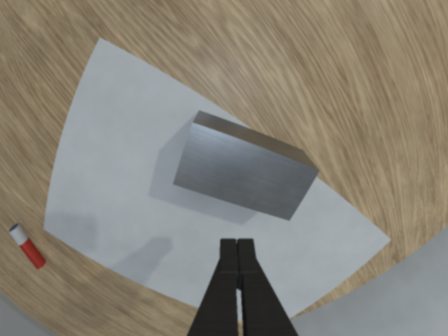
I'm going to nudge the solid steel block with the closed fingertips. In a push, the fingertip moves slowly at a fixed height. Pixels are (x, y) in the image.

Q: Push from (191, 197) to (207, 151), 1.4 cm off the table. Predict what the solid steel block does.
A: It slides, and turns clockwise by about 30° (seen from above).
